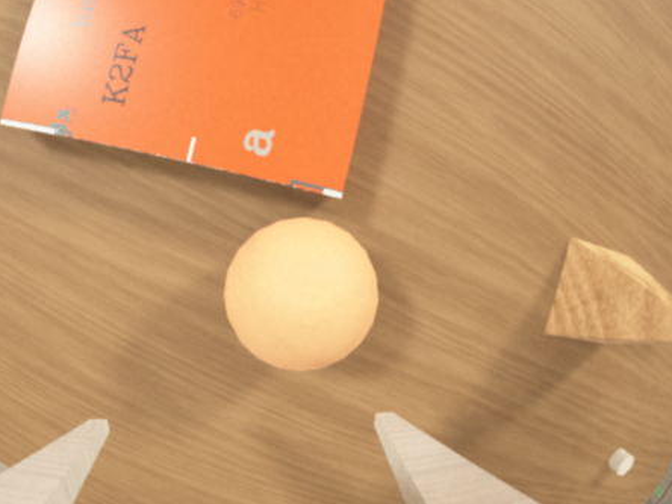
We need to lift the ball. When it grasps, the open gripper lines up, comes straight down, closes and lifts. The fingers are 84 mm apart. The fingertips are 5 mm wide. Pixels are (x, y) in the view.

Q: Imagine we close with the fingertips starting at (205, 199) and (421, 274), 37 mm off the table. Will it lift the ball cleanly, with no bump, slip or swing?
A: No
